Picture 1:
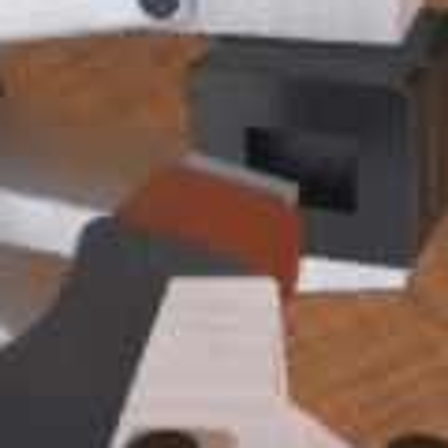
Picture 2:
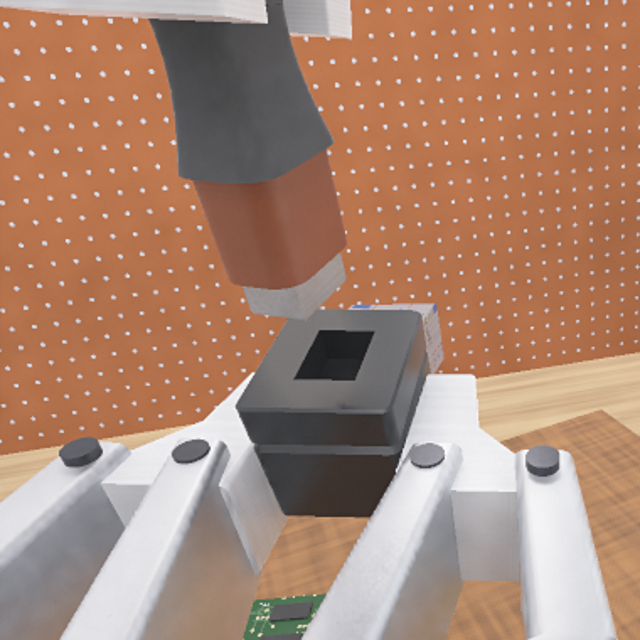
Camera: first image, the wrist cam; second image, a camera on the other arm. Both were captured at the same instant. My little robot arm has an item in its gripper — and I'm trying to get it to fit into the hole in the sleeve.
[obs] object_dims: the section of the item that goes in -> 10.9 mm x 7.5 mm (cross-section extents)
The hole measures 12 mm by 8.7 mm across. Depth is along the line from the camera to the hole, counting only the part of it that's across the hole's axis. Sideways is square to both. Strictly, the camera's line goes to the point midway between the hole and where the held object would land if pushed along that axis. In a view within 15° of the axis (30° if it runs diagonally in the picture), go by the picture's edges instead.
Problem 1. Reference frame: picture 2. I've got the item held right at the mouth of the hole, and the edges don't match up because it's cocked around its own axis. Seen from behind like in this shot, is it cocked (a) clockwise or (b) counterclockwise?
a

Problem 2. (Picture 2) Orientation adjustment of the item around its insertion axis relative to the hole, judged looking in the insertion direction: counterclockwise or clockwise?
counterclockwise

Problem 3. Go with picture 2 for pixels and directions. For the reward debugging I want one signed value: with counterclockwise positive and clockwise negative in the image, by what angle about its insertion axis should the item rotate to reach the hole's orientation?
12°

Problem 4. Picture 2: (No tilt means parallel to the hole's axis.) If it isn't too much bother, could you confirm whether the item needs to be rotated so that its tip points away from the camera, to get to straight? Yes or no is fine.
Yes

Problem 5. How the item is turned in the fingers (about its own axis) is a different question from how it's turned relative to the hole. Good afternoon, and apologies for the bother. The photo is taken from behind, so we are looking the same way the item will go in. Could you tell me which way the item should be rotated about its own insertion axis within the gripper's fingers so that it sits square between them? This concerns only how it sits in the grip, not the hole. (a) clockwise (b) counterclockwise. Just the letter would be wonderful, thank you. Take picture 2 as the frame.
b

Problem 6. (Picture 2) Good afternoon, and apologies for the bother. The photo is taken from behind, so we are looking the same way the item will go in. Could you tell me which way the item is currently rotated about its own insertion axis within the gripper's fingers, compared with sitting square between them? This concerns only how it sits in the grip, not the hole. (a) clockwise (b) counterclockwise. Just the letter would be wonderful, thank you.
a

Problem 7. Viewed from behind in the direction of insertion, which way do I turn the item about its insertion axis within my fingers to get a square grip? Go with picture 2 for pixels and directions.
Anticlockwise

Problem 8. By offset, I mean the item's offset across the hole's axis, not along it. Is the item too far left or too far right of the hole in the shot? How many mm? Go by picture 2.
Left, 2 mm

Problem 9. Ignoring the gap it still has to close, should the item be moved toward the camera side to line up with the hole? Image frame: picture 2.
No
